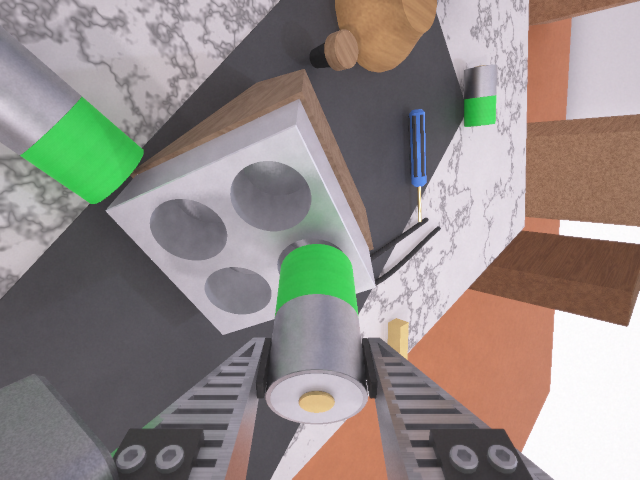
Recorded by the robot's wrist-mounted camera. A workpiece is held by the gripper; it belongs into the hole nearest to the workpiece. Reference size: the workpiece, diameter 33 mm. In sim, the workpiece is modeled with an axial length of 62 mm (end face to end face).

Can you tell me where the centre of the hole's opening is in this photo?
(312, 266)
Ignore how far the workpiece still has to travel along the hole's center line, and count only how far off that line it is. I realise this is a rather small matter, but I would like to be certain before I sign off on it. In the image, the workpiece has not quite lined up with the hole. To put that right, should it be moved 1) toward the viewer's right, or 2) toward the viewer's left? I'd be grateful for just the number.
2
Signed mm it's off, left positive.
-2.0 mm
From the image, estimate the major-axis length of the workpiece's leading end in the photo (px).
72
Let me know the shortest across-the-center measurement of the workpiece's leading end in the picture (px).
54
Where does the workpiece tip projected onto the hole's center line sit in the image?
(312, 278)
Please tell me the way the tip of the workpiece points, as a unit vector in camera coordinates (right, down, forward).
[0.00, -0.60, 0.80]
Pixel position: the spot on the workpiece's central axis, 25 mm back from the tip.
(316, 314)
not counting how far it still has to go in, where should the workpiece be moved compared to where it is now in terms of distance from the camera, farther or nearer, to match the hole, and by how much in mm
farther, 3.8 mm
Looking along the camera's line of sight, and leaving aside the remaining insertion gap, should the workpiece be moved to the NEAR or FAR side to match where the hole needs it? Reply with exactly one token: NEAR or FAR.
FAR
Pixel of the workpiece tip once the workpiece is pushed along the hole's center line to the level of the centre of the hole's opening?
(316, 260)
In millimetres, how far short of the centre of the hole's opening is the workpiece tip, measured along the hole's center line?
7.9 mm
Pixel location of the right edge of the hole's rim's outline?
(347, 267)
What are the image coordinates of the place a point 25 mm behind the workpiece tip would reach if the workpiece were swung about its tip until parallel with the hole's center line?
(316, 314)
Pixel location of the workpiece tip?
(316, 271)
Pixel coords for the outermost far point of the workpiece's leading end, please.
(316, 297)
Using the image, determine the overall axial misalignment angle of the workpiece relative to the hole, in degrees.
0.0
